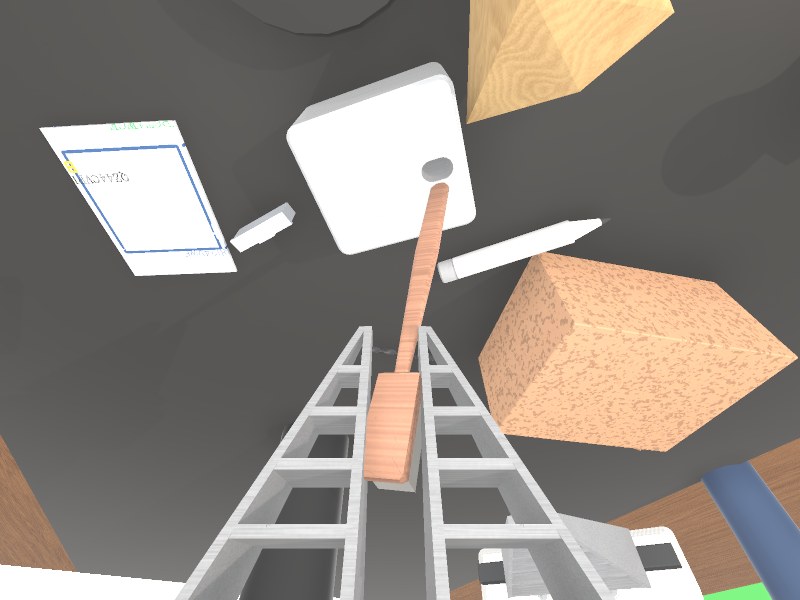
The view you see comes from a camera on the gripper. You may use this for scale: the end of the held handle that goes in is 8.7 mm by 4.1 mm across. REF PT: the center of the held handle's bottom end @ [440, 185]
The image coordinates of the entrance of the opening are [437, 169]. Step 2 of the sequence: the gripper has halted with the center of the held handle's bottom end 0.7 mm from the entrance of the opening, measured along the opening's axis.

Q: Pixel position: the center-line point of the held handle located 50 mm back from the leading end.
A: [427, 247]

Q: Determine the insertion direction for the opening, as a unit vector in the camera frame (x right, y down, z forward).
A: [0.01, -0.64, 0.76]

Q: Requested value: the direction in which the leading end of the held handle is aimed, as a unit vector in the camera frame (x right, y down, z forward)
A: [0.18, -0.68, 0.71]

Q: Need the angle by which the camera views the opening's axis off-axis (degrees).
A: 21°

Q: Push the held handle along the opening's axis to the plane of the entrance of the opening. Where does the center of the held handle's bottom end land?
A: [440, 184]

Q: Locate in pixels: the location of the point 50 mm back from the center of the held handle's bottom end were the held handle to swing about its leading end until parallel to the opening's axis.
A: [453, 240]

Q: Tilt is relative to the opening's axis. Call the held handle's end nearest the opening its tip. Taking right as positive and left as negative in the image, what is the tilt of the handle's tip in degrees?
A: 11°

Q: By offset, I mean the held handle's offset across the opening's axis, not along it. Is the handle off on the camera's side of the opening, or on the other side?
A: the other side

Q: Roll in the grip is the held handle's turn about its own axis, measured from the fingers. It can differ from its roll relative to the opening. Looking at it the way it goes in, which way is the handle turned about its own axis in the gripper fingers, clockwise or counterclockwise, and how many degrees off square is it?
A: 17° counterclockwise

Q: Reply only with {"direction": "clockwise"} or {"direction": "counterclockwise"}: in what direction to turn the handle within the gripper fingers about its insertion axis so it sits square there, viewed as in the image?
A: {"direction": "clockwise"}

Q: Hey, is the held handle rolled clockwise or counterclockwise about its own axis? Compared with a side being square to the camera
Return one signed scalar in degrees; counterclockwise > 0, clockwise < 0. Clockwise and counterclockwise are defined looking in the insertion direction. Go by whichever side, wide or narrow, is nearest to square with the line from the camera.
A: +23

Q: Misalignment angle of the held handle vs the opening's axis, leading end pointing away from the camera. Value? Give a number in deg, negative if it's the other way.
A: -1
